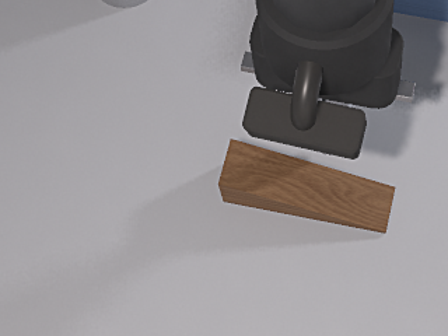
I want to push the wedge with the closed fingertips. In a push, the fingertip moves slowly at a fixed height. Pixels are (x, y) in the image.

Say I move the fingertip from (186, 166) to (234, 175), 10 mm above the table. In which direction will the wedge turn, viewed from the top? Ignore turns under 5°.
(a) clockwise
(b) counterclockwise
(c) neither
c
